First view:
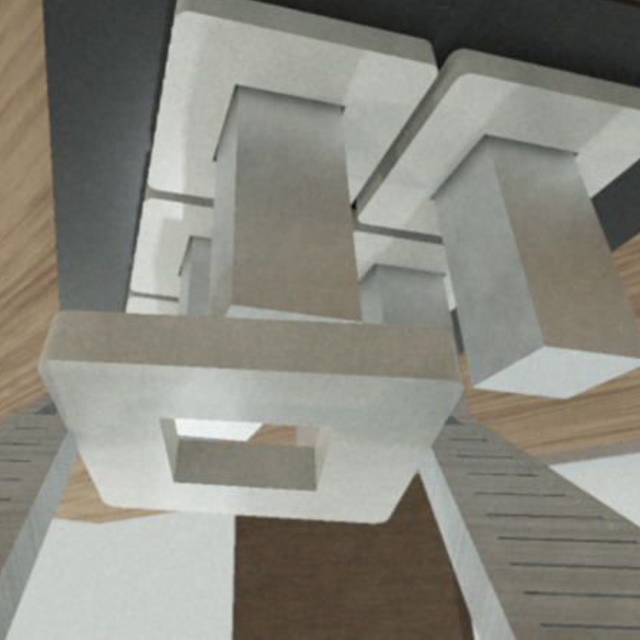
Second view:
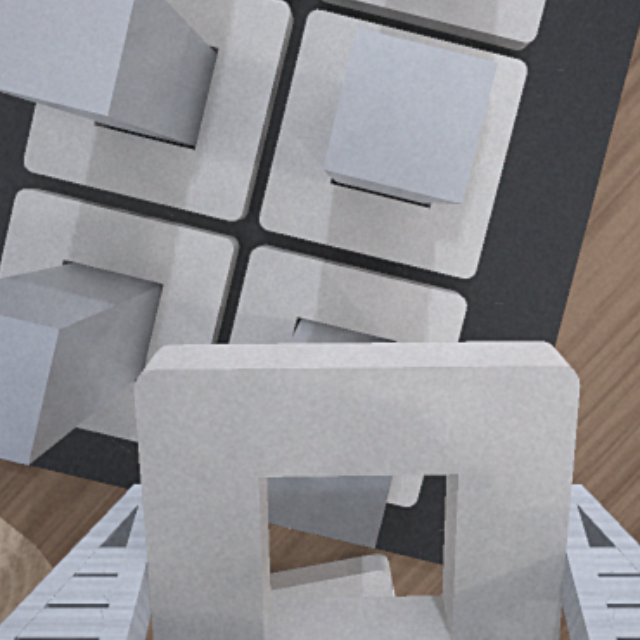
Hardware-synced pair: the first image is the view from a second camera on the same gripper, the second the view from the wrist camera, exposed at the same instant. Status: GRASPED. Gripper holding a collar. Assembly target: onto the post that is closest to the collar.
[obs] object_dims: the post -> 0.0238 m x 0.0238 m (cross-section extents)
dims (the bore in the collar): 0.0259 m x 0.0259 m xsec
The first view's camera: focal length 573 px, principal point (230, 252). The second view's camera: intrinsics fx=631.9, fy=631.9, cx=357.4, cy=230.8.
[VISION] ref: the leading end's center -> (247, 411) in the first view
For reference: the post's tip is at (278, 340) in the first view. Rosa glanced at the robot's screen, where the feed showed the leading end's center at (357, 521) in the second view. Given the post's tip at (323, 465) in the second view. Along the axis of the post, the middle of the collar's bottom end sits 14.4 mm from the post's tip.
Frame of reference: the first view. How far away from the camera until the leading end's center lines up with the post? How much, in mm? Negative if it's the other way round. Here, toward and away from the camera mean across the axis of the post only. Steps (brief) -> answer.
The first view: leading end at (247, 411), post at (278, 340)
The second view: leading end at (357, 521), post at (323, 465)
Let g be the gap along the axis, d the offset away from the first view's camera, and s the offset to the right in the first view
s ≈ -5.7 mm
In the first view it looks 12.1 mm out along the axis: 0.91 g + 0.4 d + 0.01 s = 12.1
In the second view it looks 7.1 mm out along the axis: 0.39 g - 0.91 d + 0.15 s = 7.1
Solving: g = 14.5 mm, d = -2.5 mm
=> 2.5
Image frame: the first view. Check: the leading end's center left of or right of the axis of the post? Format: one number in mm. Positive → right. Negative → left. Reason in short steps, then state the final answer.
Leading end at (247, 411), post at (278, 340)
Gap along the axis ≈ 14.4 mm
Pushed straight on, it lands at (248, 335)
Its miss has a component of 30.0 px left
Scale that way ≈ 5.31 px/mm
Offset = 30.0 / 5.31 = 5.6 mm
=> -5.6
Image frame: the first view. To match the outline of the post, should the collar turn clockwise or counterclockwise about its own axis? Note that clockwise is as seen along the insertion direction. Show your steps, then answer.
Across its leading end, its midline runs from (88, 402) to (410, 420)
Matched to the post, that would run from (85, 384) to (397, 436)
So it's rolled about 14° counterclockwise
=> Clockwise
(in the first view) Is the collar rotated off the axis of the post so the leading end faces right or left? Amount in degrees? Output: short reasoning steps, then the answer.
Leading end at (247, 411)
10 mm back along its center line: (244, 468)
If it were straight, that would be at (246, 471)
The difference has a component of 1.5 px left
At about 6.13 px/mm, that's 1.5 / 6.13 = 0.2 mm
Its tail end leans asin(0.2 / 10) = 1° that way, so its leading end points right
=> Right, 1 degree
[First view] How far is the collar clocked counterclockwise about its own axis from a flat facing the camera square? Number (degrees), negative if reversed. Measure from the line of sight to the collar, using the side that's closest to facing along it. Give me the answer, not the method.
1
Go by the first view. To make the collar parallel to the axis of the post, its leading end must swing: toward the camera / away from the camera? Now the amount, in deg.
Toward, 10 degrees
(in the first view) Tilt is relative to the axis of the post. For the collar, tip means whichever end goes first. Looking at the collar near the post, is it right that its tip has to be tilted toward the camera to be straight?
Yes
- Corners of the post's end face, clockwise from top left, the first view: (231, 304), (362, 322), (316, 369), (205, 356)
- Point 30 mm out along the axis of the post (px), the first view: (280, 512)
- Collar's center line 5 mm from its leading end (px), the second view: (358, 545)
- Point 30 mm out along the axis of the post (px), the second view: (309, 567)
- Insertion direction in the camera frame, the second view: [0.00, -0.05, 1.00]
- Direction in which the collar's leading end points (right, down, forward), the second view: [-0.03, -0.21, 0.98]
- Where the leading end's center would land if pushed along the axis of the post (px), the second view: (357, 478)
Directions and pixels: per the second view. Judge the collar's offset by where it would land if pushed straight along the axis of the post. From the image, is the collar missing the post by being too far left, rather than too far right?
No
